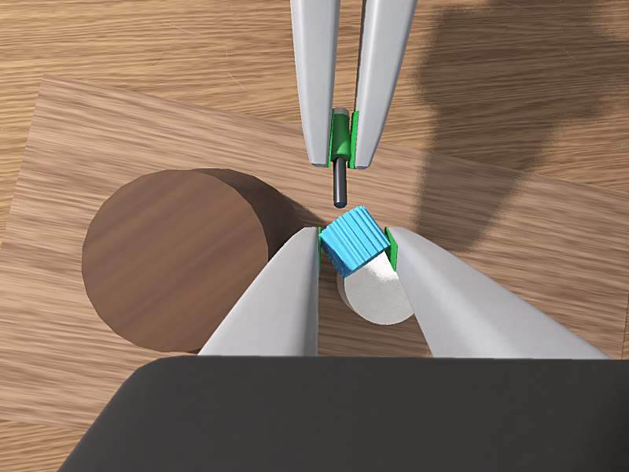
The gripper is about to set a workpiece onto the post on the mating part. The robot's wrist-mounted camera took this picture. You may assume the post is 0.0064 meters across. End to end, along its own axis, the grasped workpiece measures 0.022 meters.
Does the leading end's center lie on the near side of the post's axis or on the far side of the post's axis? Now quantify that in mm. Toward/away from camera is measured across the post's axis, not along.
0 mm
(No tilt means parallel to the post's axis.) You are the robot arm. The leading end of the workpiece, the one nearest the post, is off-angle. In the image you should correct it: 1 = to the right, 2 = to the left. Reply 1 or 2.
1
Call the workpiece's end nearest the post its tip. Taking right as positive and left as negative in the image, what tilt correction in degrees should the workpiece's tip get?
34°
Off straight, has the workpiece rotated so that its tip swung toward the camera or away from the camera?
Toward the camera
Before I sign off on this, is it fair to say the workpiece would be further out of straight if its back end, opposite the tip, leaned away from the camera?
Yes
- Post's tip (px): (340, 206)
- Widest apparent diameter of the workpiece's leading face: 52 px
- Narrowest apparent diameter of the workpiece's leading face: 10 px
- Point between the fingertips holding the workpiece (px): (352, 238)
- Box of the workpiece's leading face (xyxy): [318, 207, 361, 239]
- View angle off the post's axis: 70°
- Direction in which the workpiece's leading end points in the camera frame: [-0.56, -0.80, 0.21]
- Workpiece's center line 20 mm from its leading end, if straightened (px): (341, 266)
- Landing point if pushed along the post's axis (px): (339, 207)
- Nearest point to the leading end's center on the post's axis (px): (340, 223)
